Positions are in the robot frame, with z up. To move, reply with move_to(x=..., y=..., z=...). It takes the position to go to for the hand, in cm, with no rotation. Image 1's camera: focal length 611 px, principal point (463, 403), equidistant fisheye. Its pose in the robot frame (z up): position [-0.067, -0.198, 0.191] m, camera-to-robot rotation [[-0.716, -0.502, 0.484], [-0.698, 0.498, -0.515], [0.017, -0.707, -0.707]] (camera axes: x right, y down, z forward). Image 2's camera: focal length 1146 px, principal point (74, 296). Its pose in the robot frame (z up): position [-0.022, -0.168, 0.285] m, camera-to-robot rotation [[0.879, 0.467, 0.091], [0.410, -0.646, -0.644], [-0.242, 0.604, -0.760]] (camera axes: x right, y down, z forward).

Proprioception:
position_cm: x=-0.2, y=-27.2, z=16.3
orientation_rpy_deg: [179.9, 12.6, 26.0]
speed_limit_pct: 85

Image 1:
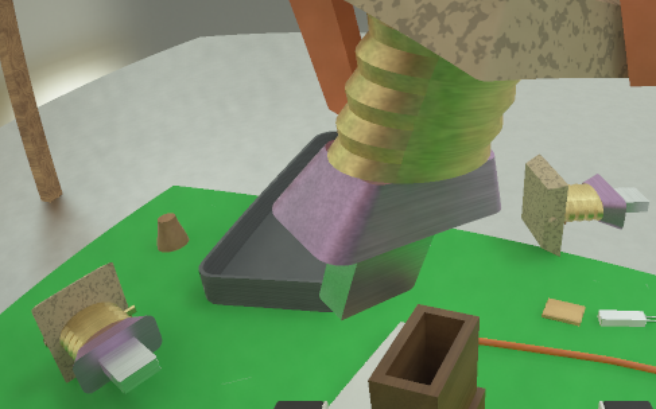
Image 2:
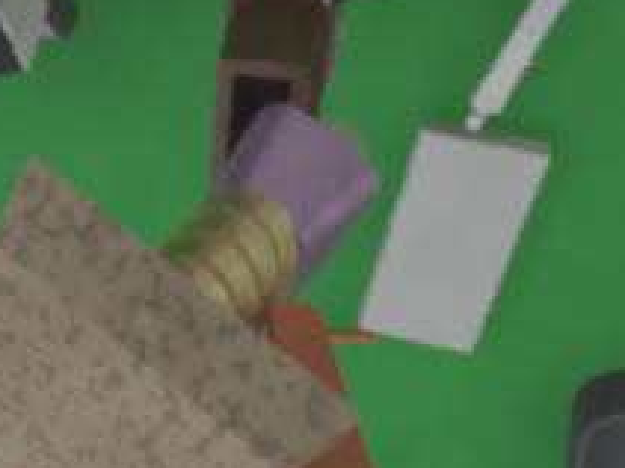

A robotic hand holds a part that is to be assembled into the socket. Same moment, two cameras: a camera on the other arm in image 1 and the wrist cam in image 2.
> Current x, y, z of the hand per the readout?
x=-0.2, y=-27.2, z=16.3
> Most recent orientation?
[179.9, 12.6, 26.0]
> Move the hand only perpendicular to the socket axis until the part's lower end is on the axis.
move_to(x=-1.2, y=-28.0, z=16.3)
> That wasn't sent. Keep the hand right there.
move_to(x=-0.2, y=-27.2, z=16.3)
